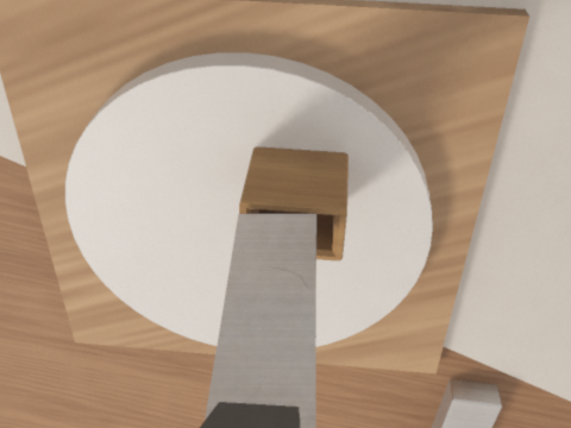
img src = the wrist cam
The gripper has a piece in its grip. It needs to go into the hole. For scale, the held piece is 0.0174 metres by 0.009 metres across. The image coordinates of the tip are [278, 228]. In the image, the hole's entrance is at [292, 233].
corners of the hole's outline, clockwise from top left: [250, 211], [335, 218], [332, 253], [251, 247]
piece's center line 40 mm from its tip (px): [266, 376]
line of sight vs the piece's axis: 41 degrees
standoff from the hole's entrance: 1.7 mm
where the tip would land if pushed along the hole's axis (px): [278, 223]
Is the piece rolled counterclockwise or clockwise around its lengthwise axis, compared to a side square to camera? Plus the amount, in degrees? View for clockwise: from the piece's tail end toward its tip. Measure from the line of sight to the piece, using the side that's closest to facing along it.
counterclockwise, 6 degrees
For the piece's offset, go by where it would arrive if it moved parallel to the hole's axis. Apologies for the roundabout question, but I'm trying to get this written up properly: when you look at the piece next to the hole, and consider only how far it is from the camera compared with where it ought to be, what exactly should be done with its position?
Move it farther from the camera
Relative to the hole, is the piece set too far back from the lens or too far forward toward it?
Too far forward toward the lens, 2.3 mm.
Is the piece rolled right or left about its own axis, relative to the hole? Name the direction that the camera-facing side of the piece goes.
left
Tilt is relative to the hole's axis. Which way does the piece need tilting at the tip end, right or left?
Right
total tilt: 3 degrees
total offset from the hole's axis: 4.0 mm
